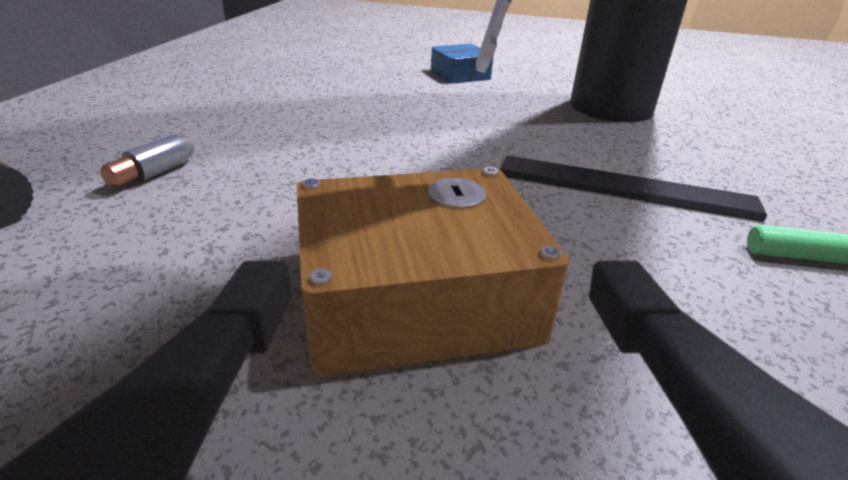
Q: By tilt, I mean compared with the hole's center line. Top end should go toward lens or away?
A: toward
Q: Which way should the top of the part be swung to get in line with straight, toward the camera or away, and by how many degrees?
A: Toward the camera, 23°
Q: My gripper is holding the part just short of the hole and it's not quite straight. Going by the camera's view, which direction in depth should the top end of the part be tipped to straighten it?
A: Toward the camera
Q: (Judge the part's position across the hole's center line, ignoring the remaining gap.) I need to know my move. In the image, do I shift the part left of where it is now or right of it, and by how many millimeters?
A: Left of it, 4.1 mm
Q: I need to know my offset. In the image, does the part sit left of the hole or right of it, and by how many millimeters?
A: Right of it, 4.1 mm
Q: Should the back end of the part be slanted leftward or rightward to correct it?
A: It should be slanted leftward.
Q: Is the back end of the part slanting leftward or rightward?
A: It slants rightward.
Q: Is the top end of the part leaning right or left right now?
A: Right
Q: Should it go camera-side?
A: Yes.
